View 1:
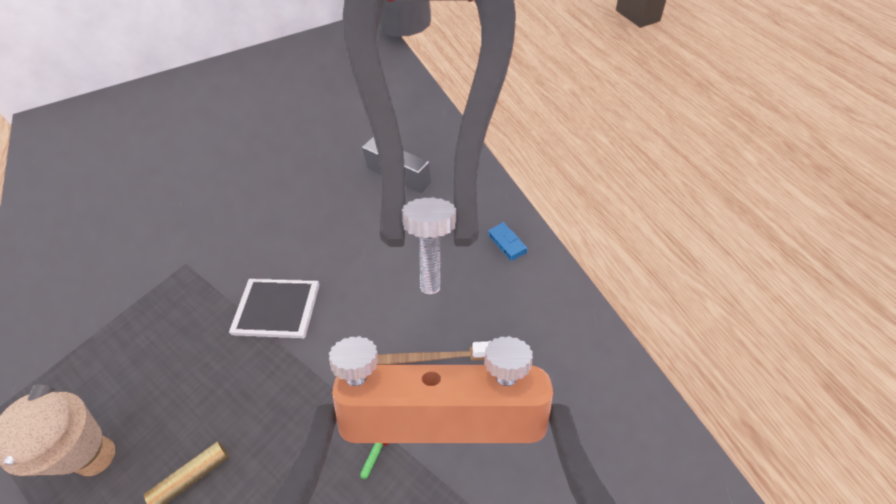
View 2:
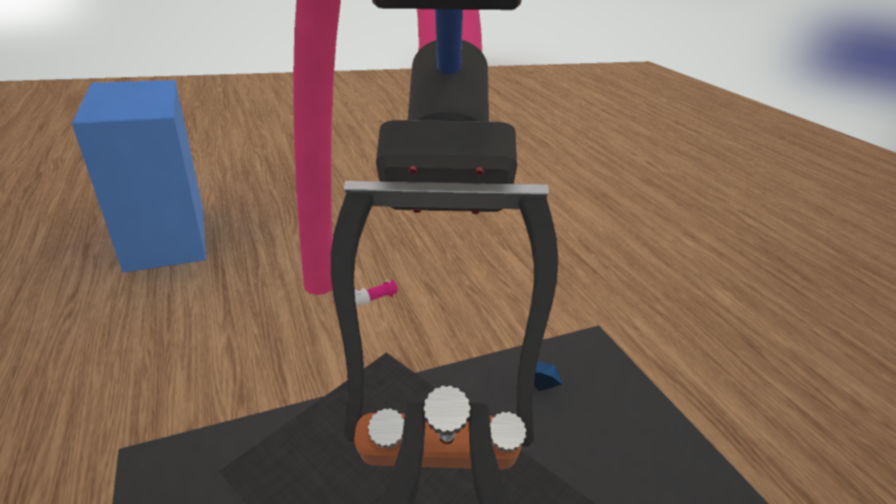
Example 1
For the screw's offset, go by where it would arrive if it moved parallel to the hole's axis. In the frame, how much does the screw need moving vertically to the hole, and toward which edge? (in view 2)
7 mm, toward the top edge
